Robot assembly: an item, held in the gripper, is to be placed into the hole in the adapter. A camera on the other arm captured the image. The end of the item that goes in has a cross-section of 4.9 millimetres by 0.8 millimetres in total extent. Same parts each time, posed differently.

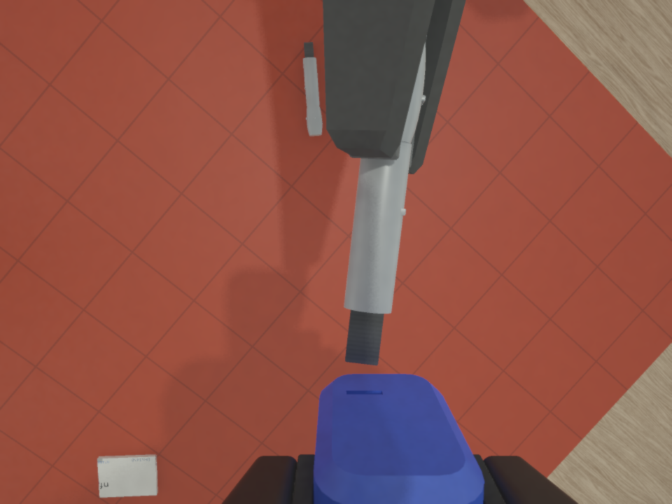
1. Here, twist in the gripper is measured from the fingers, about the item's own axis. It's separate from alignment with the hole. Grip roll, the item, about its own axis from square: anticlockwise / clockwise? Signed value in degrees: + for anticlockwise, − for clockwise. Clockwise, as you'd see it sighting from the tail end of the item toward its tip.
20

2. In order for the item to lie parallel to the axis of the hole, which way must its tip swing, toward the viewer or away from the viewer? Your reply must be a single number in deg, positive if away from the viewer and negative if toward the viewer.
5

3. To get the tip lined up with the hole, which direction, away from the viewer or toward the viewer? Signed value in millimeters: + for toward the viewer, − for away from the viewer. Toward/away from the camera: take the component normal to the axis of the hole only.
2.4

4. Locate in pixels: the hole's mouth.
[364, 392]

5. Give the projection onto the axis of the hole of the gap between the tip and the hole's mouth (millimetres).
3.4

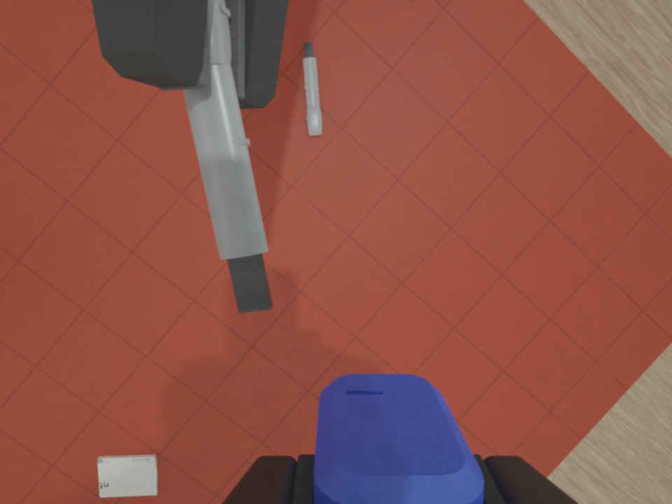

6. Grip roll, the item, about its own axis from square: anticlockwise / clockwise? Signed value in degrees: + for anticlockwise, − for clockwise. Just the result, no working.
13

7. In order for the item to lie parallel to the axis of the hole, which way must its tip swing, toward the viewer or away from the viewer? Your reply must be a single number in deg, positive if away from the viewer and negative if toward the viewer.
1

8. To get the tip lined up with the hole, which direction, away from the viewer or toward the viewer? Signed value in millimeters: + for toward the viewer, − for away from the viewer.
1.7

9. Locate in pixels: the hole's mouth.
[364, 392]

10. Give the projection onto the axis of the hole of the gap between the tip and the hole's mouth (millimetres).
12.0

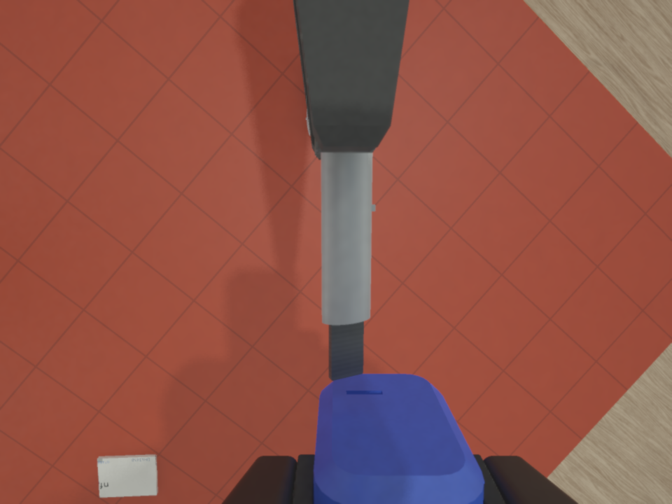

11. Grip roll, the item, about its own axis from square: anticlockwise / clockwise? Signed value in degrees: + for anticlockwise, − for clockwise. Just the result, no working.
23

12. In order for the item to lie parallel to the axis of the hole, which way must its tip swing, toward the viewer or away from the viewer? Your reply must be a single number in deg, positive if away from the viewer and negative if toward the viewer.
0

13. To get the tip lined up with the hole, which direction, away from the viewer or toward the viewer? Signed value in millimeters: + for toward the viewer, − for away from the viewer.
-2.7

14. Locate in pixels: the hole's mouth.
[364, 392]

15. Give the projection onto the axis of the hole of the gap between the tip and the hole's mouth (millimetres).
3.7

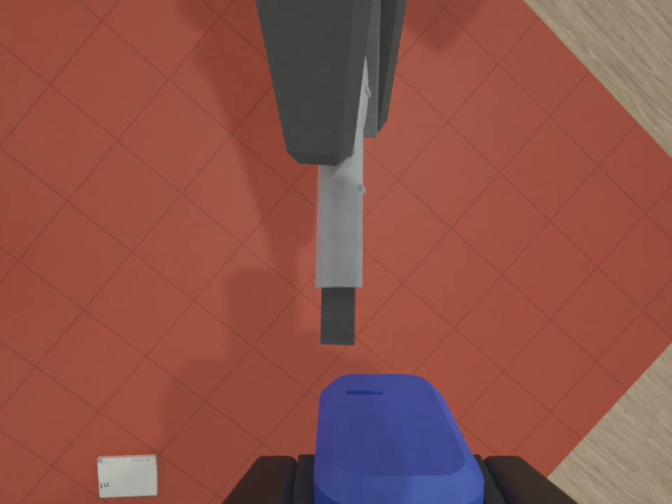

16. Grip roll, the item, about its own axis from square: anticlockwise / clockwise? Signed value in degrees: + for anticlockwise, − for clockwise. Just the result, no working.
4

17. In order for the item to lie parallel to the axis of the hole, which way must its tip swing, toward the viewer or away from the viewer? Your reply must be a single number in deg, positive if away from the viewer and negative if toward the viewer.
20

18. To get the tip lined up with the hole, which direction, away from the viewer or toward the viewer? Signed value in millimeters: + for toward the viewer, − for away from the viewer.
0.0

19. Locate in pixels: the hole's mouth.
[364, 392]

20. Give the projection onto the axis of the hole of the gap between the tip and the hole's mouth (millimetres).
7.1

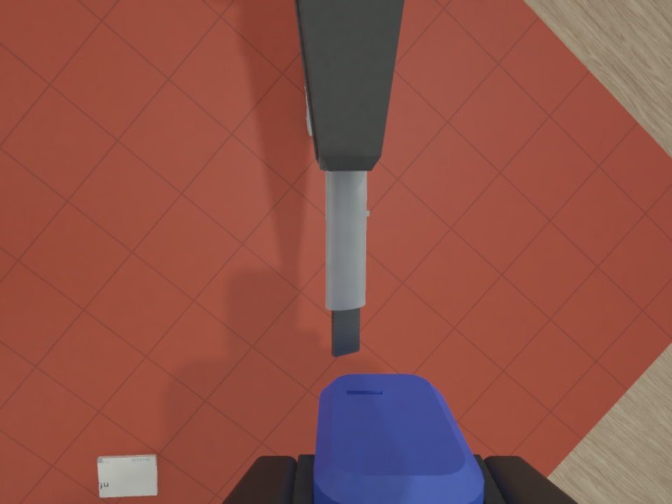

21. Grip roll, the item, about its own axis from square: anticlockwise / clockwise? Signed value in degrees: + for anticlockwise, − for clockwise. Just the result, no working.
26

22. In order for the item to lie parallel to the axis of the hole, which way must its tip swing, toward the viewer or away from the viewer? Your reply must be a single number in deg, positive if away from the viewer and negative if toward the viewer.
0

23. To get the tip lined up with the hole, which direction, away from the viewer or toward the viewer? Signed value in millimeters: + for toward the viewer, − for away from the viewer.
8.2

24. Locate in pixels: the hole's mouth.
[364, 392]

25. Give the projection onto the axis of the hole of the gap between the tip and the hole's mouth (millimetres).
2.3
